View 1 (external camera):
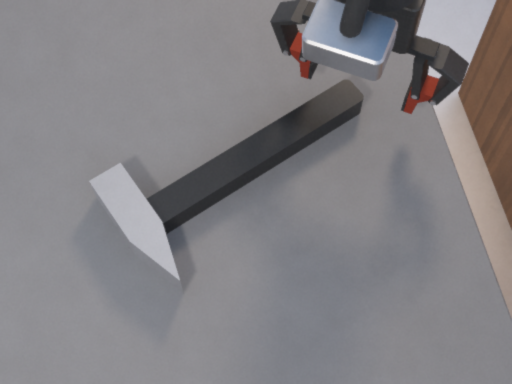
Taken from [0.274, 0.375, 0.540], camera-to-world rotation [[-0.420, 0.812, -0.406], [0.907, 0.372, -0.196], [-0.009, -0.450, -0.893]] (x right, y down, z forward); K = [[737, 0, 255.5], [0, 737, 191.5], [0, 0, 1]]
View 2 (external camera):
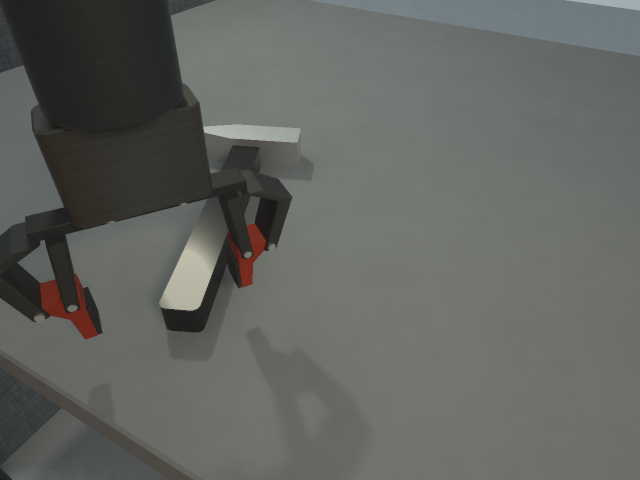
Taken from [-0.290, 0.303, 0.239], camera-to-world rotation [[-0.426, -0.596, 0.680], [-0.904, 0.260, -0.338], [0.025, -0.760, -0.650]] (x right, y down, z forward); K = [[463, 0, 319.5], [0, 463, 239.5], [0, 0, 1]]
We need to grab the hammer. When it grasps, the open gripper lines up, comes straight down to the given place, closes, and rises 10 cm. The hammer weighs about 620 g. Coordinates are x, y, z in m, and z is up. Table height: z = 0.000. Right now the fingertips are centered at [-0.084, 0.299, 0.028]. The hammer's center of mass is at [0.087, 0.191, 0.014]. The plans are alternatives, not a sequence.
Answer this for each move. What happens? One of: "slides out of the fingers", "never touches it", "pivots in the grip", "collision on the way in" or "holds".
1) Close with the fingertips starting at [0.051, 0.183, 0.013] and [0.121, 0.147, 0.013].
holds
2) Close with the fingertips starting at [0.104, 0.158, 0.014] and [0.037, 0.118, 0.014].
collision on the way in
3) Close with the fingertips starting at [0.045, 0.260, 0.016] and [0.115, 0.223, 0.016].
collision on the way in
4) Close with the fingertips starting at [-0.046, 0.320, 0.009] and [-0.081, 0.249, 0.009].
pivots in the grip
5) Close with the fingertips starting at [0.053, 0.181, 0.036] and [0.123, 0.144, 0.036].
never touches it
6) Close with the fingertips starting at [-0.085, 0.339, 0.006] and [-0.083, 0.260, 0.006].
slides out of the fingers
